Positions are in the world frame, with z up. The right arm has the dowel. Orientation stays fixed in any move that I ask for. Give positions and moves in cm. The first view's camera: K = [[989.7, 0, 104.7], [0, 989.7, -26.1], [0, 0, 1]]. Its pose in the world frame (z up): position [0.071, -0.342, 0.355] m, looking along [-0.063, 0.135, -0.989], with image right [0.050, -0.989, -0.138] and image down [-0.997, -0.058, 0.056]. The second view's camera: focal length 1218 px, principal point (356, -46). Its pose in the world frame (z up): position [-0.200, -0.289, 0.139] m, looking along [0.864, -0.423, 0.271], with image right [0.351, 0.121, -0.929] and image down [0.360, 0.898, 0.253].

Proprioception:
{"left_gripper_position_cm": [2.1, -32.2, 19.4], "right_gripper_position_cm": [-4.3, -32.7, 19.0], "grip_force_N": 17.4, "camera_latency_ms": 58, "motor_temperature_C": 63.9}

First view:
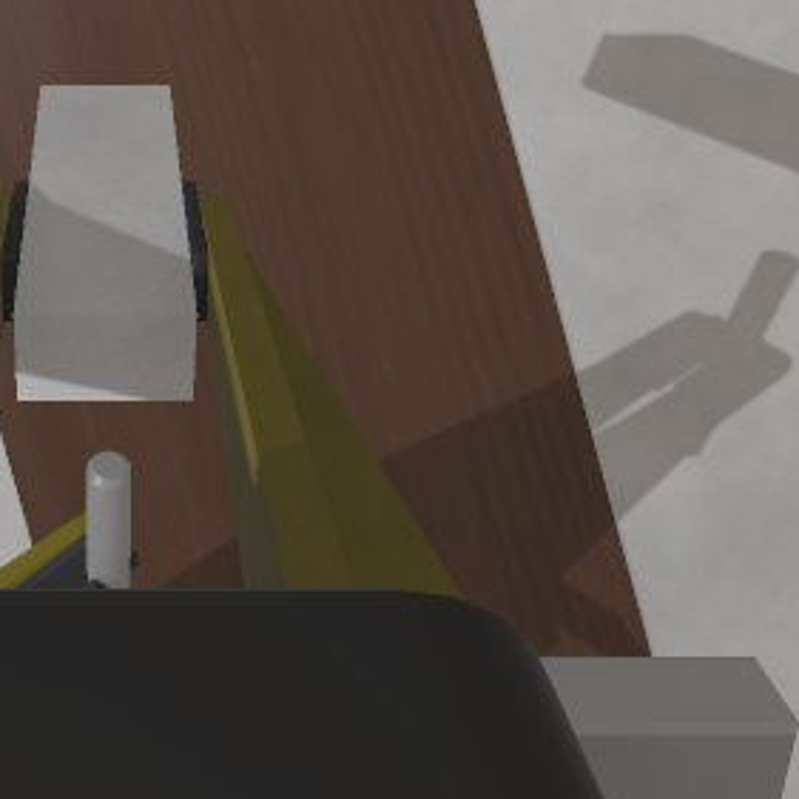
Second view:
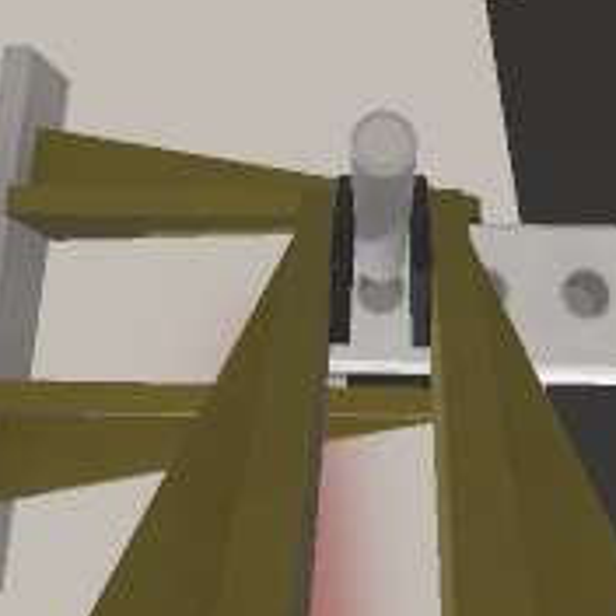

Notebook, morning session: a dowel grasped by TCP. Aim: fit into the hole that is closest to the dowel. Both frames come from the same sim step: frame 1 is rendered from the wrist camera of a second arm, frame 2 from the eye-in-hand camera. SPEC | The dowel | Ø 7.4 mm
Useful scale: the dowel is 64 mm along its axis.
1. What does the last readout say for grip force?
17.4 N

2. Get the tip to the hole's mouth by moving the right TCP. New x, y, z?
[-1.9, -32.7, 19.9]
